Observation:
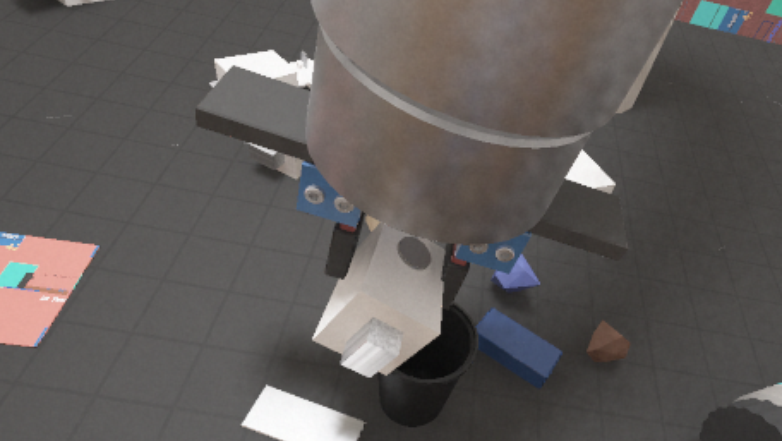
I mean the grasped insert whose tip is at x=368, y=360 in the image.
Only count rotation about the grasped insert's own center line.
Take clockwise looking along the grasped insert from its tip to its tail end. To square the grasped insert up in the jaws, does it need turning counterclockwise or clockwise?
Counterclockwise
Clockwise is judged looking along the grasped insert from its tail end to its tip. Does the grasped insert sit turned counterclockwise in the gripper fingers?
Yes
